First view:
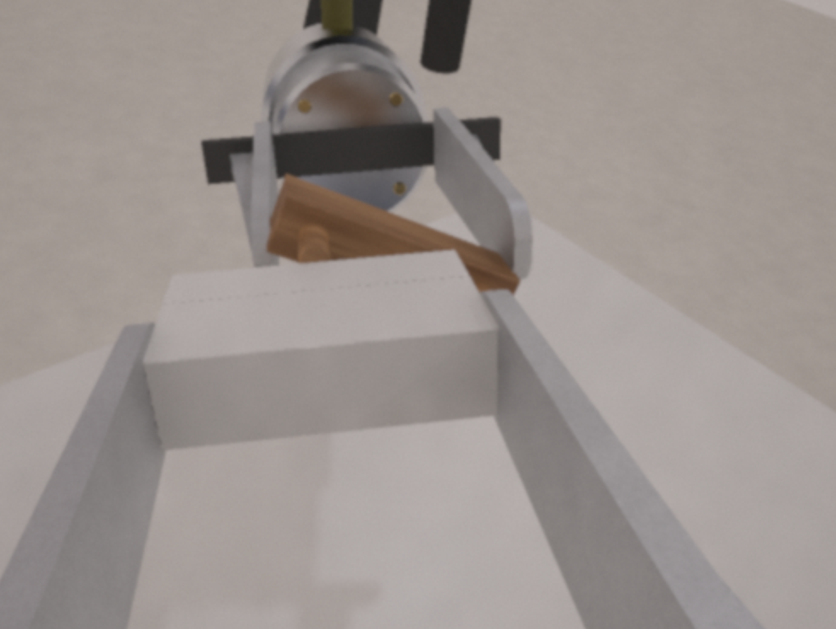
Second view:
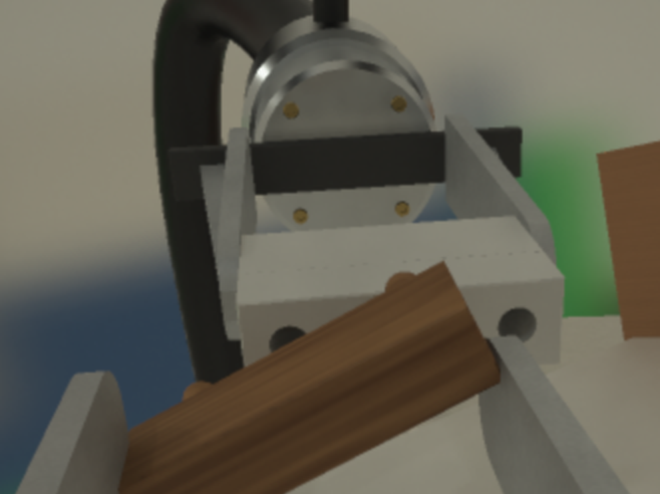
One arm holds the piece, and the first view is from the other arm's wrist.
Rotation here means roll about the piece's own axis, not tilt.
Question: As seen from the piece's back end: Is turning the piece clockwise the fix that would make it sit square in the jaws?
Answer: yes

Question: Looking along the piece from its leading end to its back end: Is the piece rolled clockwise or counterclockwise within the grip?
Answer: clockwise

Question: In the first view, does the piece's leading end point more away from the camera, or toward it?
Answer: toward

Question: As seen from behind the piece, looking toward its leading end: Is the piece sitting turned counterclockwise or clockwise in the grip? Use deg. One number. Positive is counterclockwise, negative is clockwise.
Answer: 25

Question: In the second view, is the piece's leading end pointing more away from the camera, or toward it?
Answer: away
